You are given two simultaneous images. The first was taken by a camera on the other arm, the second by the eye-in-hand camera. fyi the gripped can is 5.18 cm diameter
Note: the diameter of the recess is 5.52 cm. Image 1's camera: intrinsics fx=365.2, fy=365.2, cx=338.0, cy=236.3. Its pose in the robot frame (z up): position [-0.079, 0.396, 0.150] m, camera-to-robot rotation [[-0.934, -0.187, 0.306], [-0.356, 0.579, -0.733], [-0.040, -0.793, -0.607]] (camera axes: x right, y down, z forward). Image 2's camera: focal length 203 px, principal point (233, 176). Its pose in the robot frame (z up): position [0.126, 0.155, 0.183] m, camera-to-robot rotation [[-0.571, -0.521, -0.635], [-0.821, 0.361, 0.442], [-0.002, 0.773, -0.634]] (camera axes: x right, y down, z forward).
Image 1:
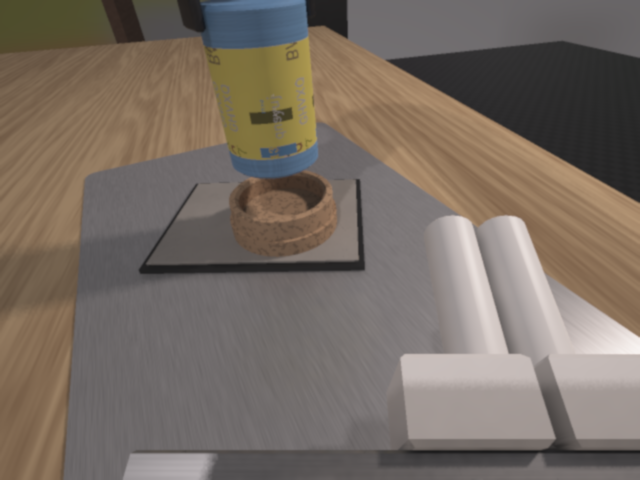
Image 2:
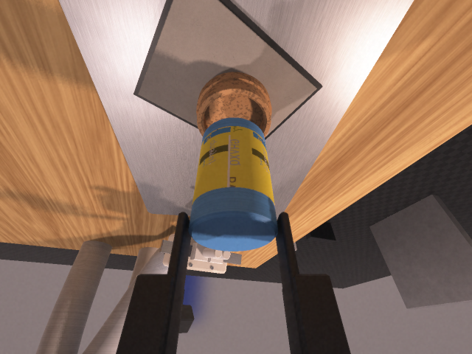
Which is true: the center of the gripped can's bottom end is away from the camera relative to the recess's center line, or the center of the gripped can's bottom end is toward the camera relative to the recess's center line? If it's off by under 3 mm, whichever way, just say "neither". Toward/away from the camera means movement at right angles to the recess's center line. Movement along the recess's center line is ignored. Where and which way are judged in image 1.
neither
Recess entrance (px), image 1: (280, 192)
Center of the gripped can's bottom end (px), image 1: (276, 159)
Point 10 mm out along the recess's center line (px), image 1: (278, 178)
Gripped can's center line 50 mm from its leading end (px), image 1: (261, 72)
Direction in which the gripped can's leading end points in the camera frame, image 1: [0.05, 0.80, 0.60]
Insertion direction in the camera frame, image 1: [0.04, 0.79, 0.61]
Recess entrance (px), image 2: (234, 124)
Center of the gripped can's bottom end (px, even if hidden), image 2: (233, 142)
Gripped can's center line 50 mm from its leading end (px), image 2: (233, 191)
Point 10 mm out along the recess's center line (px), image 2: (234, 131)
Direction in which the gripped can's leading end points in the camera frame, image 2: [0.00, -0.77, 0.64]
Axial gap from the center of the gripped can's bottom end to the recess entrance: 0.0236 m
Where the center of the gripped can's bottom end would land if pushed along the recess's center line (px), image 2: (233, 125)
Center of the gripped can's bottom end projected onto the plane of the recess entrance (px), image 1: (281, 193)
